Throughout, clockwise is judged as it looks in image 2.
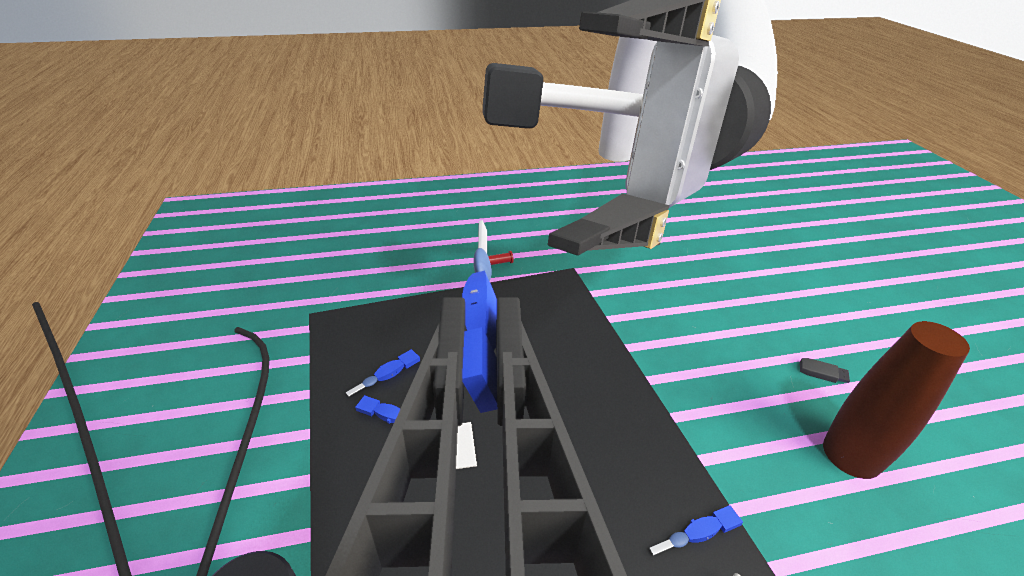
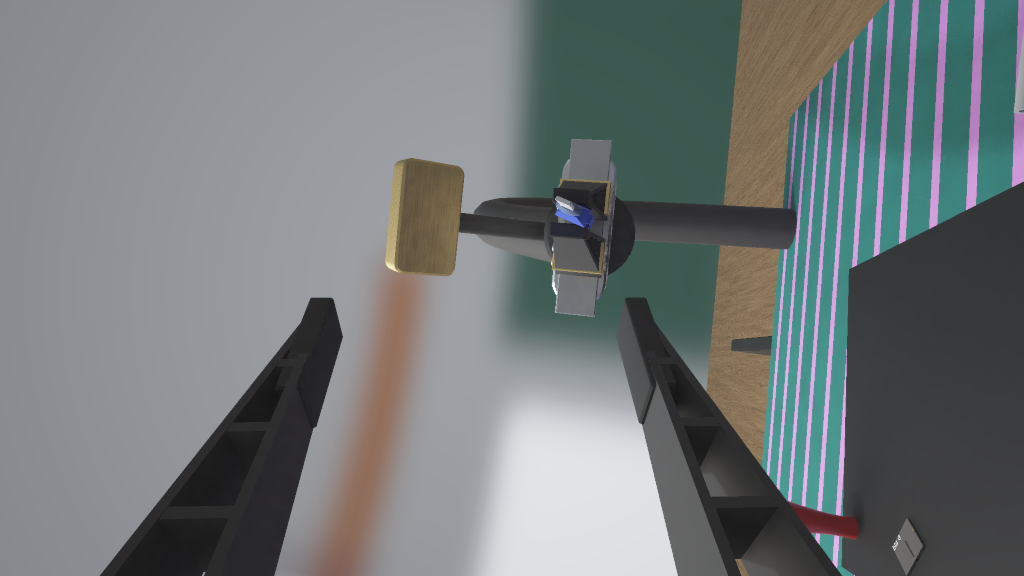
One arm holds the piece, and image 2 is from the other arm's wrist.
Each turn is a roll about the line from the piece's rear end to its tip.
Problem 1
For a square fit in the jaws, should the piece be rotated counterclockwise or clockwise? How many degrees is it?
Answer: counterclockwise, 19°
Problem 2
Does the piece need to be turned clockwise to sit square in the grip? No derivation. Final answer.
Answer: no
